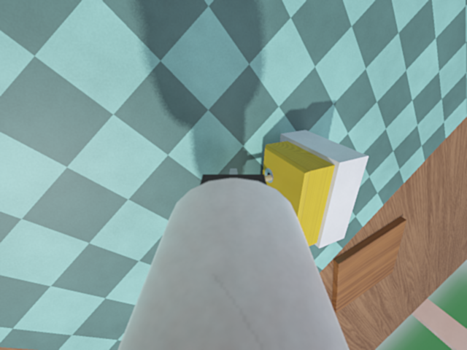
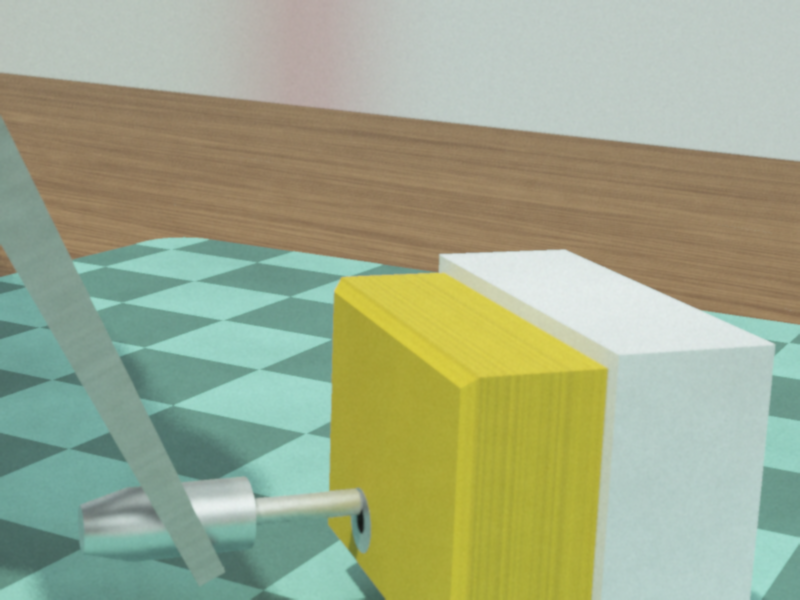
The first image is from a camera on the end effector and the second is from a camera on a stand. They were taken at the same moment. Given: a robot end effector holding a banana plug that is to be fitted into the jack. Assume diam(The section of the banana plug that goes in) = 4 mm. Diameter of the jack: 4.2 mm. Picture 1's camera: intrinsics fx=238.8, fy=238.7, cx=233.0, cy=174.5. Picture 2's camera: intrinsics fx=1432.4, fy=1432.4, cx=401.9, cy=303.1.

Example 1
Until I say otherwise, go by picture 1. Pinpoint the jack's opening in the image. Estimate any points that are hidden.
[268, 175]
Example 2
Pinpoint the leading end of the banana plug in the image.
[271, 177]
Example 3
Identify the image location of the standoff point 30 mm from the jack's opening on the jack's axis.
[229, 184]
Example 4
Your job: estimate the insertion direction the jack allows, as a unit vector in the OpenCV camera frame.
[0.90, -0.19, 0.39]
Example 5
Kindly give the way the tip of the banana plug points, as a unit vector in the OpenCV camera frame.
[0.90, -0.20, 0.38]
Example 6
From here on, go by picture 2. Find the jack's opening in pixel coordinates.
[360, 520]
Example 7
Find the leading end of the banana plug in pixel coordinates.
[360, 501]
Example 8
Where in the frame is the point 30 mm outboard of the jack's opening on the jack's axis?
[169, 539]
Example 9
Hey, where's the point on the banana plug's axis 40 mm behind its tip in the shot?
[99, 527]
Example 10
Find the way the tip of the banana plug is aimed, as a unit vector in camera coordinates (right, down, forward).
[0.94, -0.05, 0.34]
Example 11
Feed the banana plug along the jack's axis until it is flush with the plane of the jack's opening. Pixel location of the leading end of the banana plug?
[361, 501]
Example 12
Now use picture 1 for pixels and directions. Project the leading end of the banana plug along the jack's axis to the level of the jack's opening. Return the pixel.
[271, 177]
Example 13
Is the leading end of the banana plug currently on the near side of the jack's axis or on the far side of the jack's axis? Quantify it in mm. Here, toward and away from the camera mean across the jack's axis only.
Near side, 2.7 mm
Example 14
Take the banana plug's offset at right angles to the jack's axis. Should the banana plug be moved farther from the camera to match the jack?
Yes
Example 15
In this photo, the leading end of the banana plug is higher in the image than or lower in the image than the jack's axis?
Lower
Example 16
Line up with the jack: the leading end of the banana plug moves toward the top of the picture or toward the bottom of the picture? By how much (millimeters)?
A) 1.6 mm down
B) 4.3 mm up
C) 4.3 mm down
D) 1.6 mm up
D
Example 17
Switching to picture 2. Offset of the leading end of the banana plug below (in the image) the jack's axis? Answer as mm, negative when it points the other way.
-2.9
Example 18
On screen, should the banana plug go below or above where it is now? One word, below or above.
below
